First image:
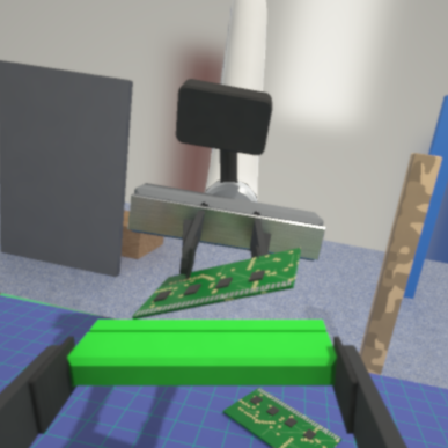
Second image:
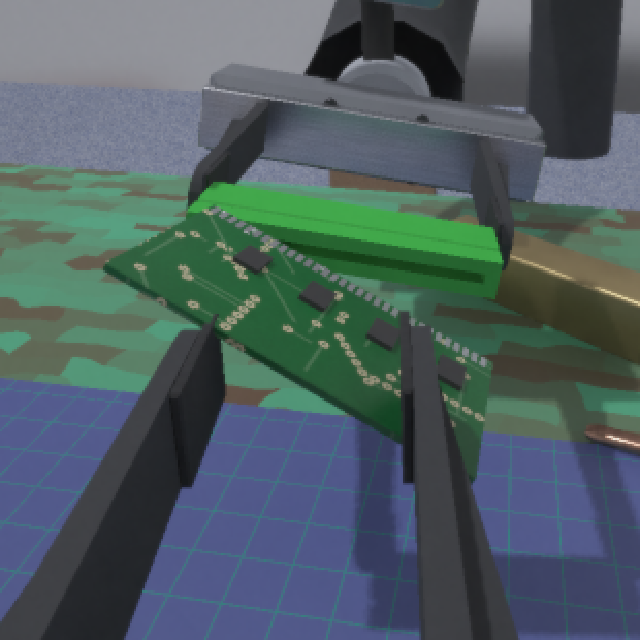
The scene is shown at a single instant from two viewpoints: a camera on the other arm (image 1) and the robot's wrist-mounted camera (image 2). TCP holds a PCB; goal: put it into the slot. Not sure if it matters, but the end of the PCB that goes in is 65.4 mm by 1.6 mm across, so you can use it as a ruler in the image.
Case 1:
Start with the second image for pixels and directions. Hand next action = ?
Swing the PCB's rear end 11° right and 3° away from the camera, pivoting on its leading end. Twist it 17° counterclockwise, as seen from its rear end. Shift the PCB 0.28 cm left and 0.22 cm away from the camera. Then push it straight in.

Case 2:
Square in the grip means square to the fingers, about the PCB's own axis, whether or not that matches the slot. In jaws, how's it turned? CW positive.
+28°

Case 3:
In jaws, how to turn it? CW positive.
-28°

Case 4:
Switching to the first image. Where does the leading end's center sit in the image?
(207, 303)

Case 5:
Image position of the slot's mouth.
(210, 332)

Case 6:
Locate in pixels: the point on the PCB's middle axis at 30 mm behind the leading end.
(227, 271)

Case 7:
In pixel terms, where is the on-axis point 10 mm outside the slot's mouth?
(213, 318)

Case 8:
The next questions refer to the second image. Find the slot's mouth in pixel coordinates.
(342, 255)

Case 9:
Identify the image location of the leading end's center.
(349, 285)

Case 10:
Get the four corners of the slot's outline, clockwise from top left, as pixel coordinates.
(201, 227), (484, 274), (482, 283), (200, 237)

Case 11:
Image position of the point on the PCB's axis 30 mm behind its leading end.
(301, 348)

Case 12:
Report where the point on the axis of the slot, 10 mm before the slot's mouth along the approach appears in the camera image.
(338, 274)

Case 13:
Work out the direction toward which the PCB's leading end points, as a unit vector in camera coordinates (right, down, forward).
[0.19, -0.18, 0.96]

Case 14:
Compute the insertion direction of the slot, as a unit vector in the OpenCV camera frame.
[0.02, -0.28, 0.96]

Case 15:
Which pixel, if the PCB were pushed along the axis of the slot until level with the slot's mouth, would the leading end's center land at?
(356, 250)

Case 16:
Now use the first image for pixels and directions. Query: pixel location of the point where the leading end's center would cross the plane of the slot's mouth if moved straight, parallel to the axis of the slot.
(201, 326)
